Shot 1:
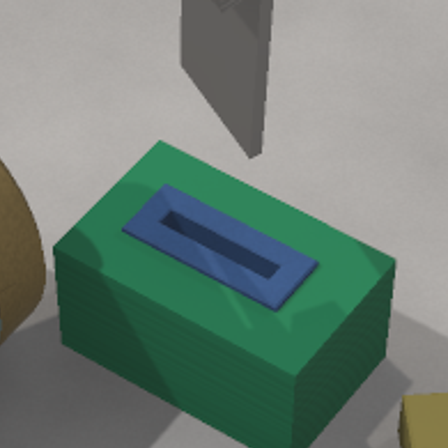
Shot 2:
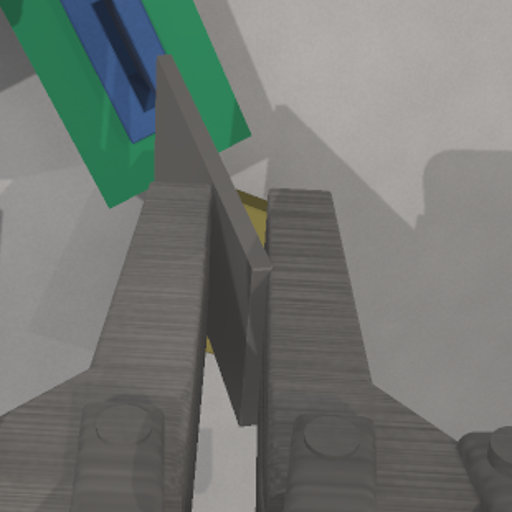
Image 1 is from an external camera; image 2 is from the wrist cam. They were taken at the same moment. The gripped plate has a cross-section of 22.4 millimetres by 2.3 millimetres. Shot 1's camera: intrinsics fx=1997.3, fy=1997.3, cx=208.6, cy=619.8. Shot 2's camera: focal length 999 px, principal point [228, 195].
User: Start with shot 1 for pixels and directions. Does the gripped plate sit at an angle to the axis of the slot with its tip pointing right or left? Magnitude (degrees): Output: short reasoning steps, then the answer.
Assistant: Tip at [220, 109]
20 mm back along its center line: [224, 25]
If it were straight, that would be at [221, 13]
The difference has a component of 3.1 px right
At about 6.39 px/mm, that's 3.1 / 6.39 = 0.5 mm
Its rear end leans asin(0.5 / 20) = 1° that way, so its tip points left
So: left, 1 deg

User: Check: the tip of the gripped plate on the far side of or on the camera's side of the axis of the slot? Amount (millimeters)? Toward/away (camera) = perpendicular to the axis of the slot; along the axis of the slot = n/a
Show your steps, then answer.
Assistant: Shot 1: tip at [220, 109], slot at [219, 243]
Shot 2: tip at [162, 118], slot at [128, 56]
Let g be the gap along the axis, d the offset away from shot 1's camera, and s the offset to the right in shot 1
s ≈ -0.1 mm
In shot 1 it looks 21.7 mm out along the axis: 0.68 g + 0.73 d = 21.7
In shot 2 it looks -1.7 mm across the axis (right is positive): 0.92 d + 0.4 s = -1.7
Solving: g = 33.8 mm, d = -1.8 mm
So: camera's side, 1.8 mm

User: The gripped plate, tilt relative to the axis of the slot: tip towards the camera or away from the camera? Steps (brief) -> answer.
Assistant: If it were straight, the gripped plate would be seen about 47° from end-on
It's seen about 39° from end-on
Its rear end leans 47 - 39 = 8° towards the camera, so its tip points away from the camera
So: away

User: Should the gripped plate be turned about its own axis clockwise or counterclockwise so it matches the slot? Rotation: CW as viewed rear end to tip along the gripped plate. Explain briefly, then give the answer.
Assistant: Across its tip, its midline runs from [214, 112] to [226, 106]
Matched to the slot, that would run from [216, 113] to [224, 104]
So it's rolled about 24° clockwise
So: counterclockwise
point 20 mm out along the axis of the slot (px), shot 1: [220, 161]
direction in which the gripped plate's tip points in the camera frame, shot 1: [-0.02, 0.42, 0.91]
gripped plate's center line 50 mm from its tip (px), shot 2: [234, 298]
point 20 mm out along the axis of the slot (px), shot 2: [150, 85]
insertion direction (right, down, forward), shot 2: [-0.28, -0.38, 0.88]
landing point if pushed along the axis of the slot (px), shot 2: [122, 64]
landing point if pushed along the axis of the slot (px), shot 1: [219, 250]

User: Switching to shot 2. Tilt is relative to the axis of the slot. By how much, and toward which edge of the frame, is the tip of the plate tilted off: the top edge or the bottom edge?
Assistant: 7° toward the top edge

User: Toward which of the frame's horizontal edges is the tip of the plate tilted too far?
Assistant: Toward the top edge
